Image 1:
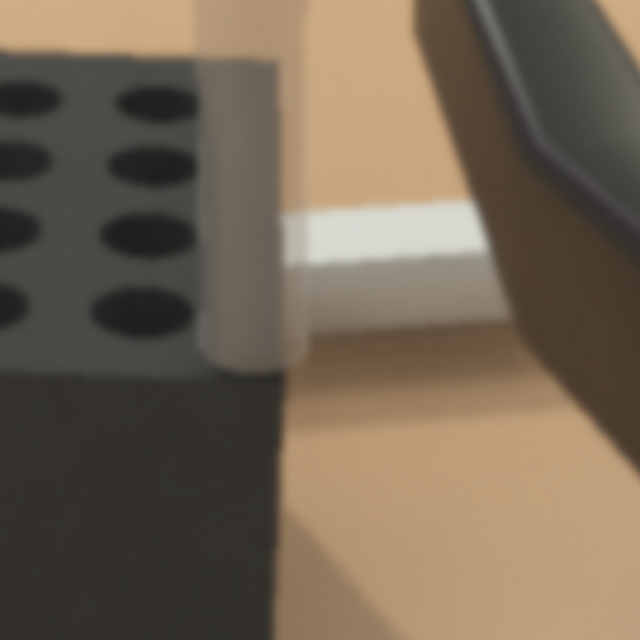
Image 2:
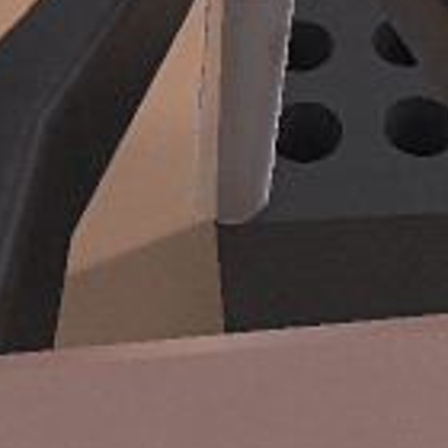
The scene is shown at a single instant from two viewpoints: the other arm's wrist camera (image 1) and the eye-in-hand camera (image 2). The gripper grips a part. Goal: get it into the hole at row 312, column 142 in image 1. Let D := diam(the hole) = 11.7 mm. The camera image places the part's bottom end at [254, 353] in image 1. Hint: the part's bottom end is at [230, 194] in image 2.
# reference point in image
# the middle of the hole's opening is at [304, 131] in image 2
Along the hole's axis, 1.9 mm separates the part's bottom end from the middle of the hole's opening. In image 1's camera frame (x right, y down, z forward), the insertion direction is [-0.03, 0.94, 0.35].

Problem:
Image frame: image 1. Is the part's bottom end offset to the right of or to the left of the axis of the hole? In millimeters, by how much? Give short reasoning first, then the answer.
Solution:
Tip at [254, 353], hole at [142, 312]
Gap along the axis ≈ 1.9 mm
Pushed straight in, it lands at [254, 369]
Its miss has a component of 113.3 px right
Scale that way ≈ 9.37 px/mm
Offset = 113.3 / 9.37 = 12.1 mm
Final answer: 12.1 mm right
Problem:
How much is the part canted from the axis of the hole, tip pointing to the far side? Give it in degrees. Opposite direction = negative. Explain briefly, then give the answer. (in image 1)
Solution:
If it were straight, the part would be seen about 60° from end-on
It's seen about 67° from end-on
Its top leans 67 - 60 = 7° to the far side, so its tip points to the near side
Final answer: -7
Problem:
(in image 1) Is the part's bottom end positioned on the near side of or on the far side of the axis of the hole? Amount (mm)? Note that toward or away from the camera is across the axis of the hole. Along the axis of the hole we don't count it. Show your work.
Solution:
Image 1: tip at [254, 353], hole at [142, 312]
Image 2: tip at [230, 194], hole at [304, 131]
Let g be the gap along the axis, d the offset away from image 1's camera, and s the offset to the right in image 1
s ≈ 12.1 mm
In image 1 it looks -3.9 mm out along the axis: 0.88 g + 0.48 d - 0.01 s = -3.9
In image 2 it looks -10.9 mm across the axis (right is positive): 1.0 d + 0.03 s = -10.9
Solving: g = 1.8 mm, d = -11.3 mm
Final answer: 11.3 mm to the near side
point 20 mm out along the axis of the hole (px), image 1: [147, 144]
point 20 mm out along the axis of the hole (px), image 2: [303, 37]
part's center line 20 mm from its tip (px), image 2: [240, 92]
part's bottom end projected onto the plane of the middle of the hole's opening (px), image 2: [230, 203]
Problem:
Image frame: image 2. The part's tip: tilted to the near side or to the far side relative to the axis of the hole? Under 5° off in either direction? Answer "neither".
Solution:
neither
